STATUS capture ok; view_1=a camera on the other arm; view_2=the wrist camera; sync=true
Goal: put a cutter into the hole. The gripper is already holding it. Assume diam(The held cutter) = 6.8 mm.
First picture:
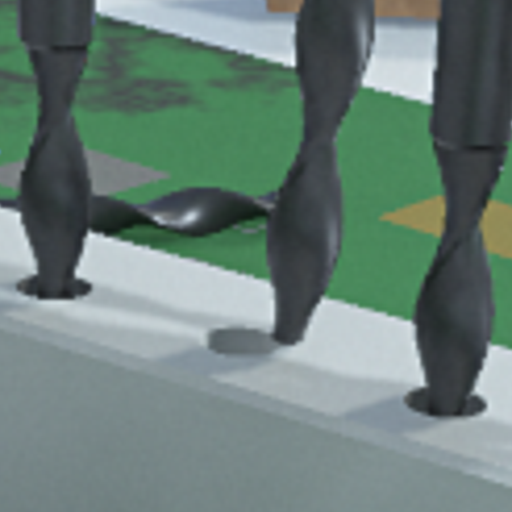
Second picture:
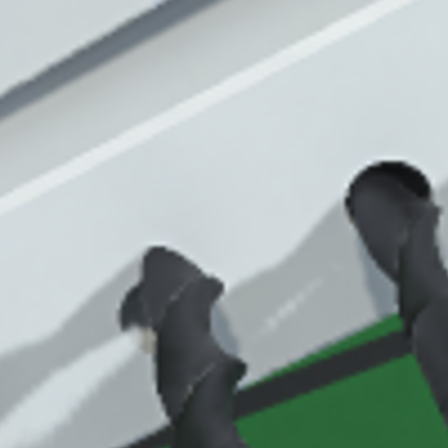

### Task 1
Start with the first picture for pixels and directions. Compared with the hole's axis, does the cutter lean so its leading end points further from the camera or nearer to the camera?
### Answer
nearer

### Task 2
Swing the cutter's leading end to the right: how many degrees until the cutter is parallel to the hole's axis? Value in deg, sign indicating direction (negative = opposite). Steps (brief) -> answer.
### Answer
Leading end at [288, 335]
20 mm back along its center line: [323, 107]
If it were straight, that would be at [302, 110]
The difference has a component of 21.5 px to the right
At about 11.79 px/mm, that's 21.5 / 11.79 = 1.8 mm
Its back end leans asin(1.8 / 20) = 5° that way, so its leading end points to the left
So: 5

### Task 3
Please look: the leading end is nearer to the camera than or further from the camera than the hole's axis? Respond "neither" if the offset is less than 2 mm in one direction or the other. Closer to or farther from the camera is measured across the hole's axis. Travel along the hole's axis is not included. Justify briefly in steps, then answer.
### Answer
The first picture: leading end at [288, 335], hole at [241, 341]
The second picture: leading end at [178, 273], hole at [162, 316]
Let g be the gap along the axis, d the offset away from the first picture's camera, and s the offset to the right in the first picture
s ≈ 4.2 mm
In the first picture it looks 0.8 mm out along the axis: 0.93 g + 0.36 d = 0.8
In the second picture it looks 2.1 mm across the axis (right is positive): -0.76 d + 0.65 s = 2.1
Solving: g = 0.5 mm, d = 0.8 mm
So: neither
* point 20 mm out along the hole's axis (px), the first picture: [251, 117]
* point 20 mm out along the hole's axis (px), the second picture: [191, 445]
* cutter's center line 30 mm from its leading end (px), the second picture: [212, 423]
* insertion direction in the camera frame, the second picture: [0.02, -0.23, 0.97]
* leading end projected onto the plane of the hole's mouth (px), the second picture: [178, 271]
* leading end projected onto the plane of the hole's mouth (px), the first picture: [288, 341]

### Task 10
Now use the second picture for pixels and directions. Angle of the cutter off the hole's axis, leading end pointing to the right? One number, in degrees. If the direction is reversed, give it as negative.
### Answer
1

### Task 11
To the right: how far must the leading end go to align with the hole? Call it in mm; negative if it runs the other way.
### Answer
-2.2

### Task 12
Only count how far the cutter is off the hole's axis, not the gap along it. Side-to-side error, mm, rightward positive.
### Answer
2.2 mm
